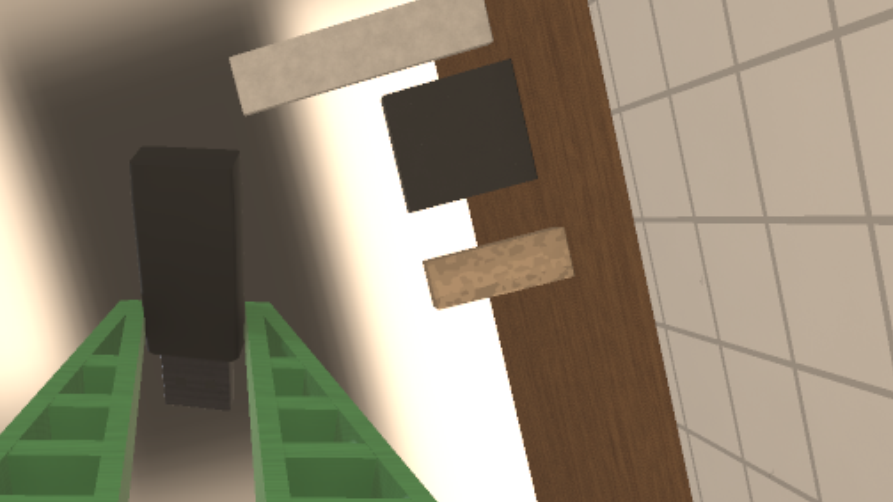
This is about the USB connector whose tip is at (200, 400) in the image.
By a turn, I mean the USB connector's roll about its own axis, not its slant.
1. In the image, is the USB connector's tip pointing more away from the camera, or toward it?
Away
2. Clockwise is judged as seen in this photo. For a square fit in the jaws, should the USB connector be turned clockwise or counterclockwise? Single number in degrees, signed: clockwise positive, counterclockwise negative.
-13
